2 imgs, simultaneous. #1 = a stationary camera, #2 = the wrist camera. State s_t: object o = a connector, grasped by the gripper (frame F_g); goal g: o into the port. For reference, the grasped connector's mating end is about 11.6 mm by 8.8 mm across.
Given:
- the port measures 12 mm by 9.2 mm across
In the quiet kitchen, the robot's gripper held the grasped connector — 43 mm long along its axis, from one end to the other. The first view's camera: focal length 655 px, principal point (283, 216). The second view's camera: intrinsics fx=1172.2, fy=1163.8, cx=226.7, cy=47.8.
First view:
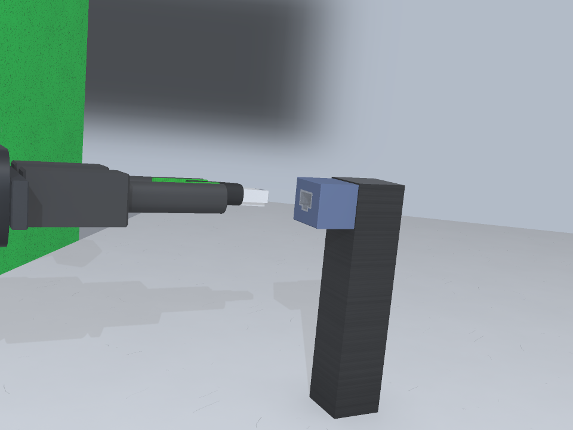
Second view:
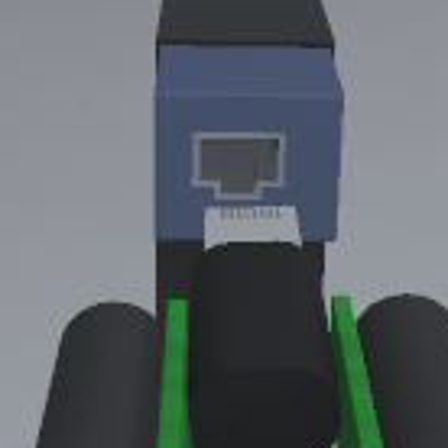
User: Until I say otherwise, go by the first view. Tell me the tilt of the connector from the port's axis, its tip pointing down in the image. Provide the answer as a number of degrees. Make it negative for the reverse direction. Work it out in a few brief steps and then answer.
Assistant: Tip at (263, 195)
10 mm back along its center line: (246, 194)
If it were straight, that would be at (246, 195)
The difference has a component of 0.6 px up in the image
At about 1.89 px/mm, that's 0.6 / 1.89 = 0.3 mm
Its tail end leans asin(0.3 / 10) = 2° that way, so its tip points down in the image
Answer: +2

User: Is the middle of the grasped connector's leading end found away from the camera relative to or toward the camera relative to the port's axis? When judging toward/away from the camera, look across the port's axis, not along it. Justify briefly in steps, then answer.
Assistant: The first view: tip at (263, 195), port at (305, 198)
The second view: tip at (250, 229), port at (238, 159)
Let g be the gap along the axis, d the offset away from the first view's camera, and s the offset downward in the first view
s ≈ -1.2 mm
In the first view it looks 22.5 mm out along the axis: 0.88 g + 0.48 d = 22.5
In the second view it looks 1.1 mm across the axis (right is positive): -1.0 d + 0.08 s = 1.1
Solving: g = 26.2 mm, d = -1.2 mm
Answer: Toward

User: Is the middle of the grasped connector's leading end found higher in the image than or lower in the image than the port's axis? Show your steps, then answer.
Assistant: Tip at (263, 195), port at (305, 198)
Gap along the axis ≈ 26.4 mm
Pushed straight in, it lands at (306, 196)
Its miss has a component of 2.1 px up in the image
Scale that way ≈ 1.8 px/mm
Offset = 2.1 / 1.8 = 1.2 mm
Answer: Higher
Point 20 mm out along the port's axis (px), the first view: (273, 198)
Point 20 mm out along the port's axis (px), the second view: (241, 217)
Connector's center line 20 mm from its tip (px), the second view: (256, 303)
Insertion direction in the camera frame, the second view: [-0.01, -0.30, 0.95]
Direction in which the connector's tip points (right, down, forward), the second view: [-0.01, -0.27, 0.96]
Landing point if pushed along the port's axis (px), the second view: (245, 151)
